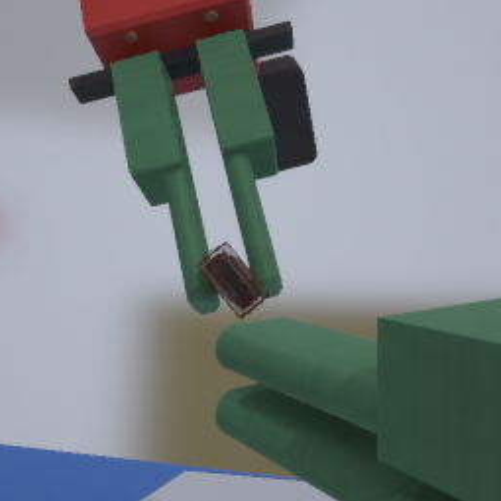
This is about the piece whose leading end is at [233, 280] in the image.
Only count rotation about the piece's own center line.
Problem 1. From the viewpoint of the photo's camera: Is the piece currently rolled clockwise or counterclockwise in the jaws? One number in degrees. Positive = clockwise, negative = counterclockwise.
-26
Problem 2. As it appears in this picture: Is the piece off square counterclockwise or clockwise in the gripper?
Counterclockwise
